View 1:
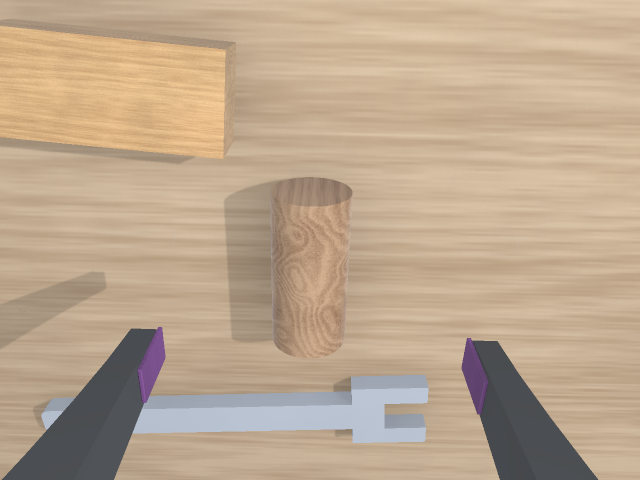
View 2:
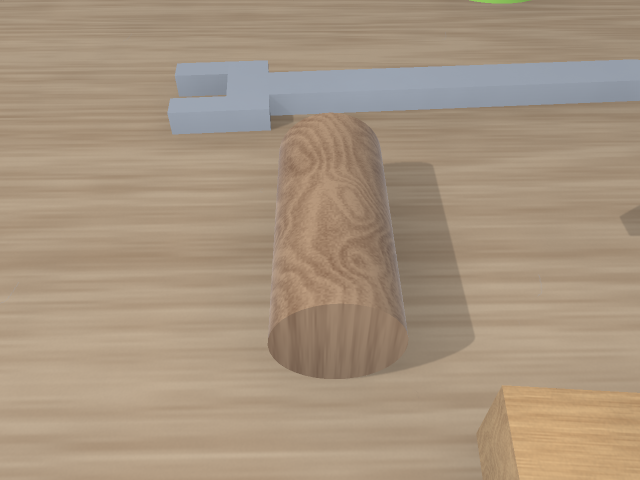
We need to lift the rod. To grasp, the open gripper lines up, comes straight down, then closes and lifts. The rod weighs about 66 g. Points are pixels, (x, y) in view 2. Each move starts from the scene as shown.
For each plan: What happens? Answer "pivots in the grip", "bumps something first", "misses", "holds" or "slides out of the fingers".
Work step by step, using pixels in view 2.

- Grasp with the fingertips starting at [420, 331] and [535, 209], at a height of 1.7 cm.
Way in: a finger hits the rod at [399, 309].
Answer: bumps something first

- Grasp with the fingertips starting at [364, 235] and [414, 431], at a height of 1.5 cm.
Way in: a finger hits the rod at [355, 184].
Answer: bumps something first
